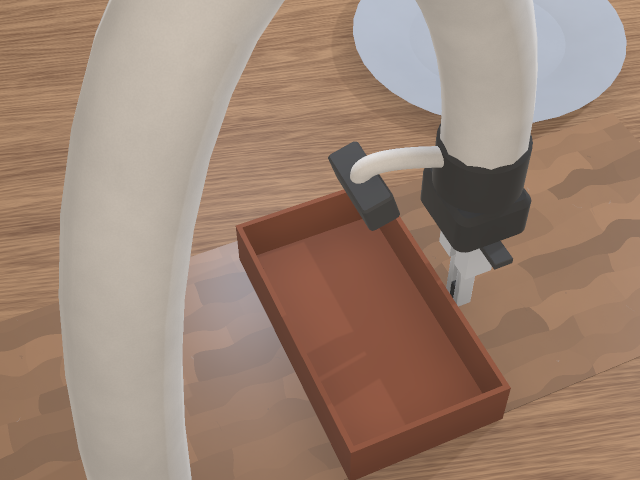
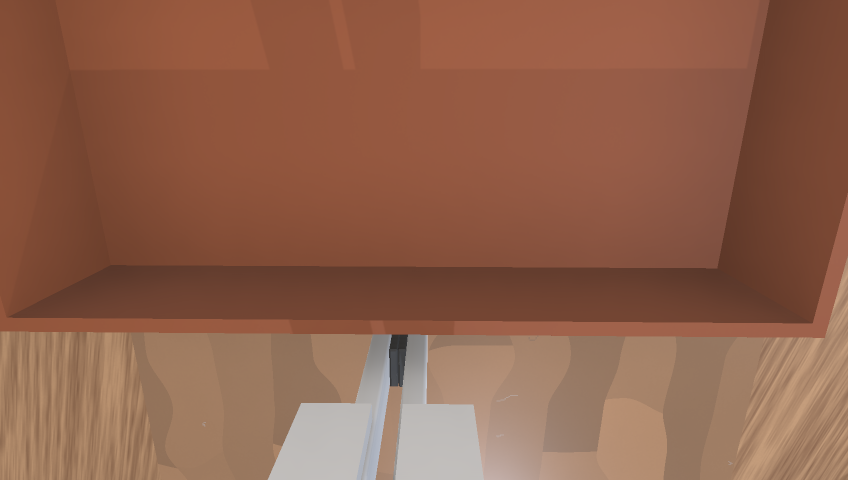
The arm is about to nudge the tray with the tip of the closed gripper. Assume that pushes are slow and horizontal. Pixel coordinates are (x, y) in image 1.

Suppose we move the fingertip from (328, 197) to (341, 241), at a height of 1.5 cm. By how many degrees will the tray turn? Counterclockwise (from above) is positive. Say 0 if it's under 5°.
0
